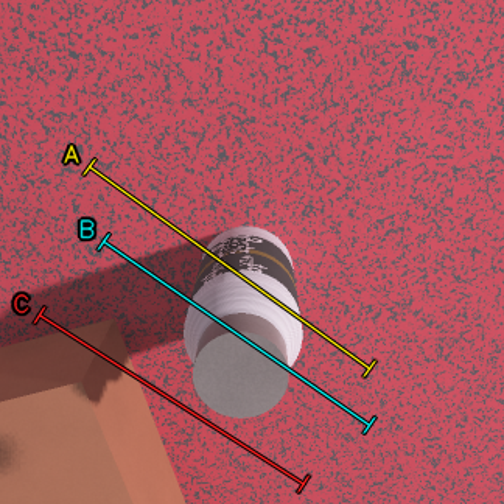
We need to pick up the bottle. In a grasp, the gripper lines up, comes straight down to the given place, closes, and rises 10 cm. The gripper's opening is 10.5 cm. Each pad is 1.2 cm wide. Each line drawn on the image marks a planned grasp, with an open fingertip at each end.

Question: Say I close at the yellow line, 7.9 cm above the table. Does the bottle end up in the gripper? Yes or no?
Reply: No
